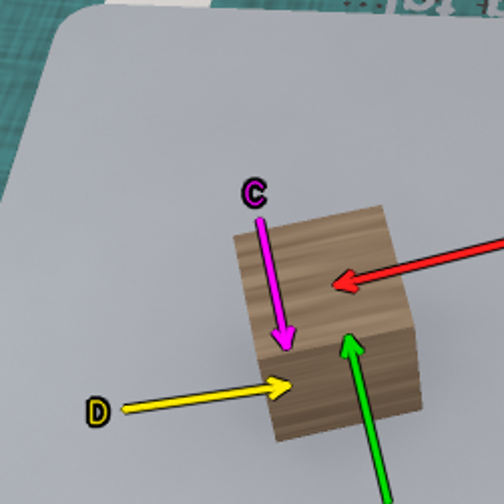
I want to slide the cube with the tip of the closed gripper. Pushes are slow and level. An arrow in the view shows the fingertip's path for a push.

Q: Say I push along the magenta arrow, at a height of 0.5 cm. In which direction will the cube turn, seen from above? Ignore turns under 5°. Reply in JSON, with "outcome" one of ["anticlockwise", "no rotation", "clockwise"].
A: {"outcome": "anticlockwise"}
